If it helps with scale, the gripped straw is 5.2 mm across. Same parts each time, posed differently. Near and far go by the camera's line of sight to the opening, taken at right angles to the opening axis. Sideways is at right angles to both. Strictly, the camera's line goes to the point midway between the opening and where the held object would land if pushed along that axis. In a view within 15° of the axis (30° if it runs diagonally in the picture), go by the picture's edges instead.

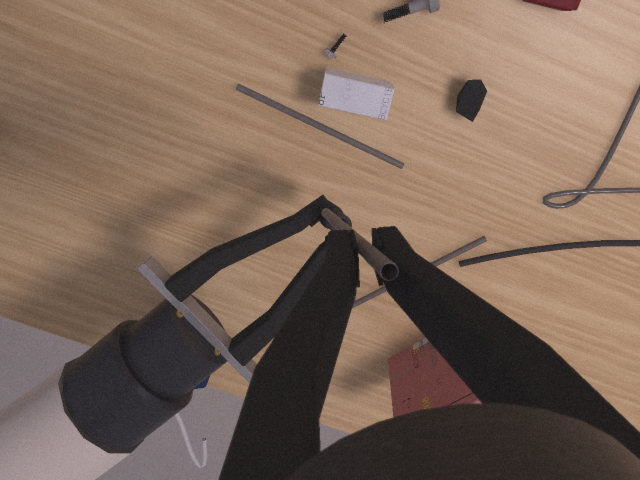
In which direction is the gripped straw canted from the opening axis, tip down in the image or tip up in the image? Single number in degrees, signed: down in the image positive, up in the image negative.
0

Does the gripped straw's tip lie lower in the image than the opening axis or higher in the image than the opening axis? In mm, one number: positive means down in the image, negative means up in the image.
-7.2

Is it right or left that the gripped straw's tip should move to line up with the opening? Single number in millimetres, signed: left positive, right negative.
-8.3

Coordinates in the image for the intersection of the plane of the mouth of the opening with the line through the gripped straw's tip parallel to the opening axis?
(326, 212)

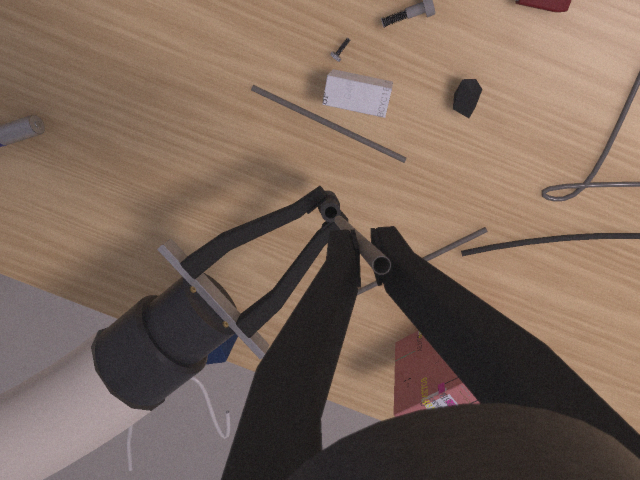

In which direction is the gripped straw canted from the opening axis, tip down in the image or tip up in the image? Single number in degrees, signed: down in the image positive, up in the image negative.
3

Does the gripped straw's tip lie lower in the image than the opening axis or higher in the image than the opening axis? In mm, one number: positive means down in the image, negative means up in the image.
0.3

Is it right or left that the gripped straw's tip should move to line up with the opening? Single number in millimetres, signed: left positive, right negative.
3.4

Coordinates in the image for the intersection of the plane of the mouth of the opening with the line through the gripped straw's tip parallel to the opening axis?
(336, 213)

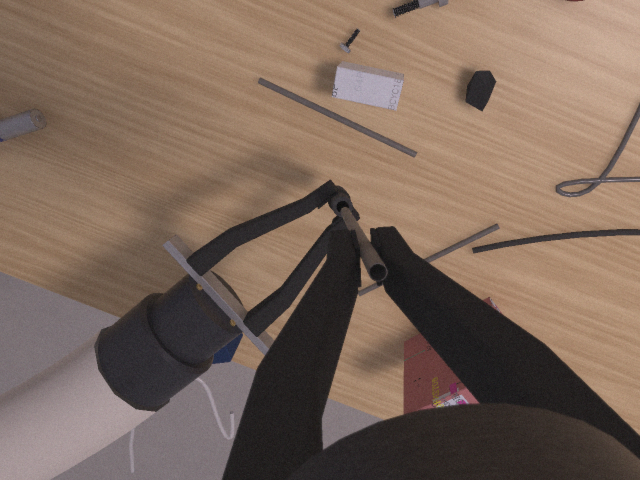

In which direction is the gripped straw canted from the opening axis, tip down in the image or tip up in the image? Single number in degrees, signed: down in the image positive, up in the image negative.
0

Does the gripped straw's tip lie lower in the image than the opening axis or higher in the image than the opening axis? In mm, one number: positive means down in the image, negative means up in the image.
0.0

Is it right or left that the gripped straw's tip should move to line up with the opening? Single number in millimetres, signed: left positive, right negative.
0.0

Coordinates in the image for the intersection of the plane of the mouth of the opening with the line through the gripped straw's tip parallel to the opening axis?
(342, 207)

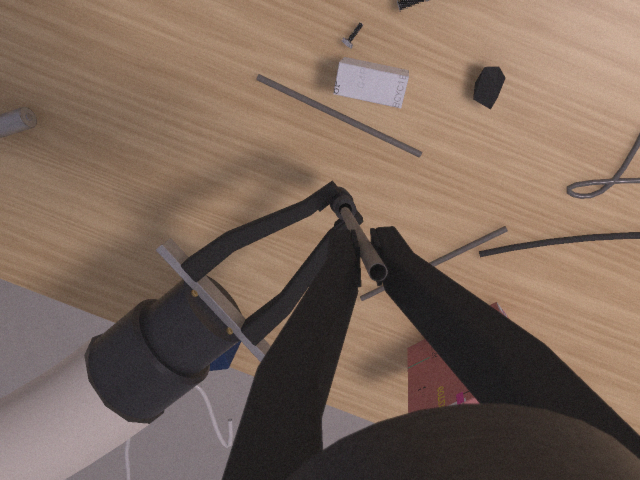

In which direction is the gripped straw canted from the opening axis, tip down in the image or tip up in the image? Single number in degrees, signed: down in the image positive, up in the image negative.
0

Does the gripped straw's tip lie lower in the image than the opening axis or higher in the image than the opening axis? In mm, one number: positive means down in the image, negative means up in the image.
0.1

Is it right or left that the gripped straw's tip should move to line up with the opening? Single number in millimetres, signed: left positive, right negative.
-0.7

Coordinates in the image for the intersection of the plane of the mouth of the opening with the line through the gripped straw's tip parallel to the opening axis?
(344, 210)

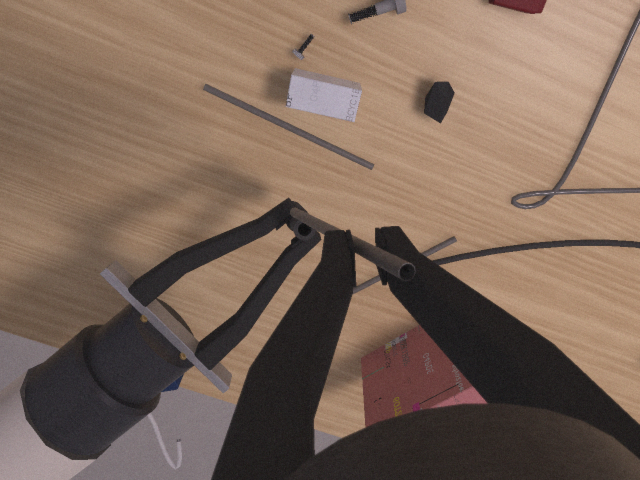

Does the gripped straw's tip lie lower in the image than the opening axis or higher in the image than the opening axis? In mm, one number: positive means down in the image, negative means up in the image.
-9.8

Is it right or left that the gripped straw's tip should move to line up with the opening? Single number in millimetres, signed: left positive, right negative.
-5.7

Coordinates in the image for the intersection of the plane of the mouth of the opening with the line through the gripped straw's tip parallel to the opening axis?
(294, 211)

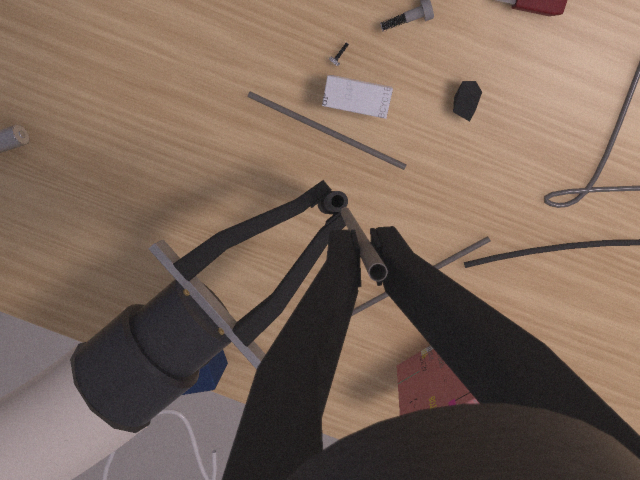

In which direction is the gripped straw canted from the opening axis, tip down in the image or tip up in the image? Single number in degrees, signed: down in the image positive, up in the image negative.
-7

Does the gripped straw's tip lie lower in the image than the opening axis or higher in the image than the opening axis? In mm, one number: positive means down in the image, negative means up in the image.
6.1

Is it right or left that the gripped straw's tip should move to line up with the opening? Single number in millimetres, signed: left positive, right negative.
2.6

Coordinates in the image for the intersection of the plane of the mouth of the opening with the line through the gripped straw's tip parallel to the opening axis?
(341, 211)

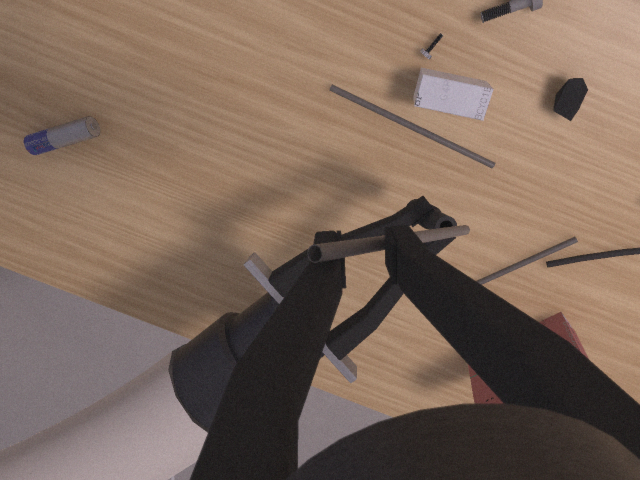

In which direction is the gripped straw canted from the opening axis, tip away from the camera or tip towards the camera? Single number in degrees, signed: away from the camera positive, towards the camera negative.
33

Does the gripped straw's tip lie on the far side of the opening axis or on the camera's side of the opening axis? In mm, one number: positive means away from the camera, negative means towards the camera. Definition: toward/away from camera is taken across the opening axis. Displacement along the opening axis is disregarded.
2.9

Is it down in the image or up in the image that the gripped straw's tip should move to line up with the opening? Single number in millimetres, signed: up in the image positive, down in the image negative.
-3.4

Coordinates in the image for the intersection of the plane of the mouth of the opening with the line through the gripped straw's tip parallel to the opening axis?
(453, 224)

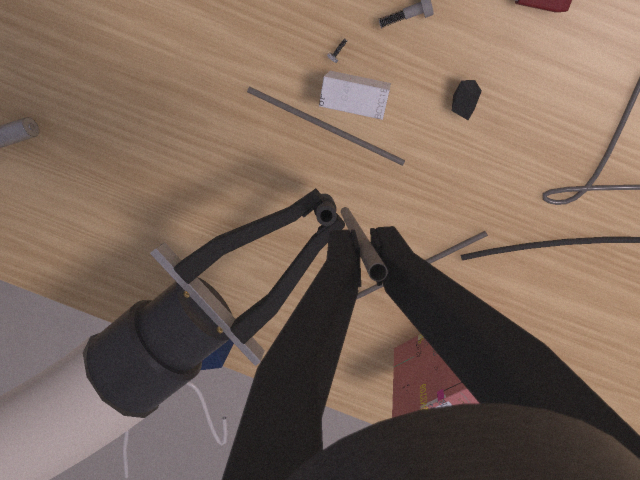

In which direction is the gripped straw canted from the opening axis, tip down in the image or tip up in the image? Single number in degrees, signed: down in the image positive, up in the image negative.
0

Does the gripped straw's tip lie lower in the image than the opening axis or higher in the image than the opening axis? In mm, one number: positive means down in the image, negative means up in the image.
-5.6

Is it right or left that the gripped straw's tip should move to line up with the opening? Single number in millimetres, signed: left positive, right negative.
9.8

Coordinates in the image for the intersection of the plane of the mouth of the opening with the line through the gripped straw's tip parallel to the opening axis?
(342, 206)
